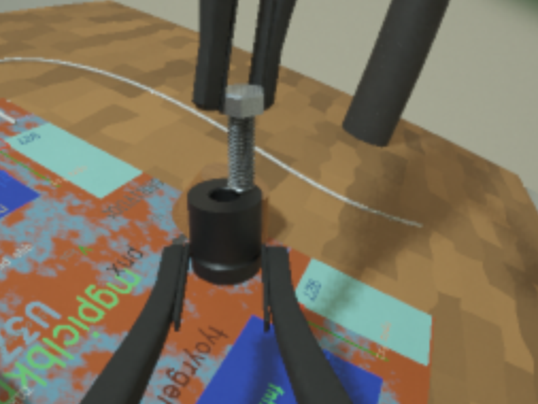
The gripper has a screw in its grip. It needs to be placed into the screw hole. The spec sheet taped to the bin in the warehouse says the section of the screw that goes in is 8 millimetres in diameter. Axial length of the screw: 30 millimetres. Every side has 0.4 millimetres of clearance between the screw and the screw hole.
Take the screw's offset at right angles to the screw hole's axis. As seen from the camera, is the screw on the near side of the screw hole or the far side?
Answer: far
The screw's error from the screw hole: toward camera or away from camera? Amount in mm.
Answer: Away from camera, 3 mm.
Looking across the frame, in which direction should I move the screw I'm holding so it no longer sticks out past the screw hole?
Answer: To the left.
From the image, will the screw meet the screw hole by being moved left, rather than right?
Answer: Yes
